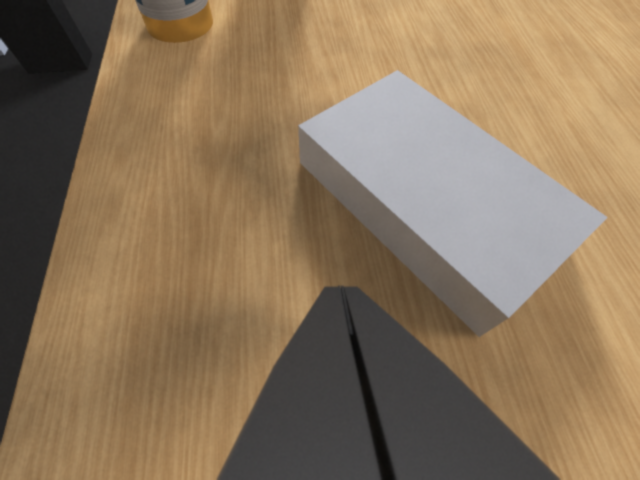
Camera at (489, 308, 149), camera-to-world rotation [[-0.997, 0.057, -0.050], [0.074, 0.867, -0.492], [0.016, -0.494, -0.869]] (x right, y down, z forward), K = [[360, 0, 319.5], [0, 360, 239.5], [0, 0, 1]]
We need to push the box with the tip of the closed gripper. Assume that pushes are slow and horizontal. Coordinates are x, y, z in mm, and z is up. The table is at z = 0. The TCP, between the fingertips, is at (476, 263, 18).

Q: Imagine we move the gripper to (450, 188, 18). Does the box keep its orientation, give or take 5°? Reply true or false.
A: false
